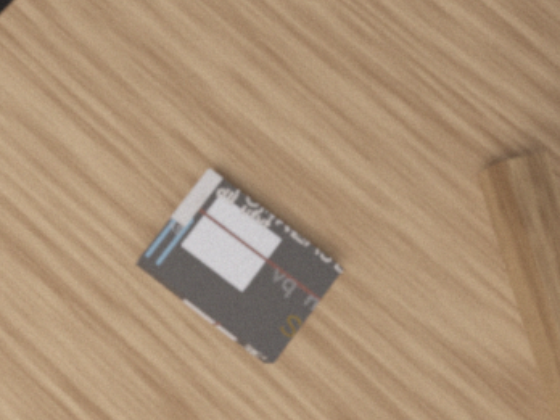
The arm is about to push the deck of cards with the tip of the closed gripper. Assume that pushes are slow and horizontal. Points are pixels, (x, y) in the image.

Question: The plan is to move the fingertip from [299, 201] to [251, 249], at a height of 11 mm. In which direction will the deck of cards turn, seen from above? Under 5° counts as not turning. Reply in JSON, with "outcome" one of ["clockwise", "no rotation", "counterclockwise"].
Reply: {"outcome": "no rotation"}
